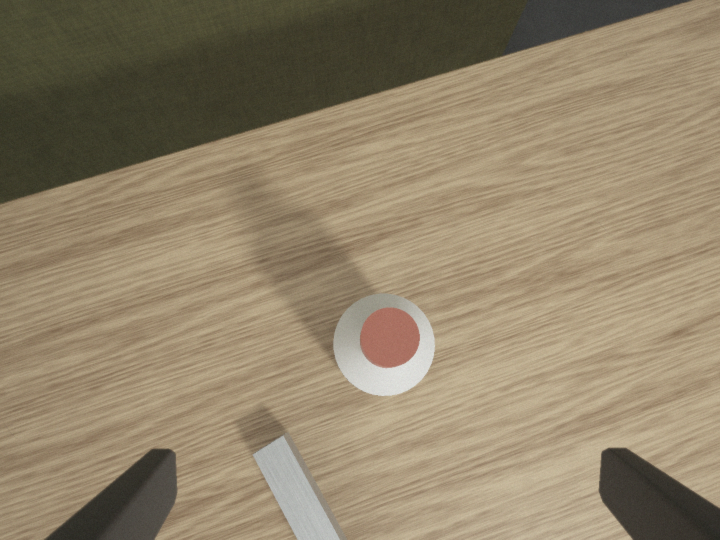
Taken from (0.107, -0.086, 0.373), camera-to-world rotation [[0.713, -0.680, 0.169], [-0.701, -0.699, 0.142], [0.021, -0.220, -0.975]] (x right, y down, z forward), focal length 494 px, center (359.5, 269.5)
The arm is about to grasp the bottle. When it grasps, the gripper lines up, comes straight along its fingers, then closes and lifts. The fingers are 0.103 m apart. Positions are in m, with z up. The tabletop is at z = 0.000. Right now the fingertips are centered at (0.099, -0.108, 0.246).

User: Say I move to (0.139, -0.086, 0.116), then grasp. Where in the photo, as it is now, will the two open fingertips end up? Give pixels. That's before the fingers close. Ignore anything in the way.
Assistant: (292, 337) and (490, 338)

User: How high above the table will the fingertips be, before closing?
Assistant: 0.116 m

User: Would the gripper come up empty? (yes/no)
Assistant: no

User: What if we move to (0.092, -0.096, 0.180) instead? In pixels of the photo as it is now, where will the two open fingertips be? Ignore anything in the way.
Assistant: (199, 429) and (475, 428)

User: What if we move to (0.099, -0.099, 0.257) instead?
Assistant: (131, 450) and (592, 449)

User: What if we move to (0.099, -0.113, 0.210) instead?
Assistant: (225, 463) and (554, 462)

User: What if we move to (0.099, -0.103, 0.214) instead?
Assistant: (199, 440) and (535, 439)

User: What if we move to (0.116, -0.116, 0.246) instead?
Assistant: (250, 445) and (666, 443)

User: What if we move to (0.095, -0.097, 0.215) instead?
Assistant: (175, 436) and (512, 436)
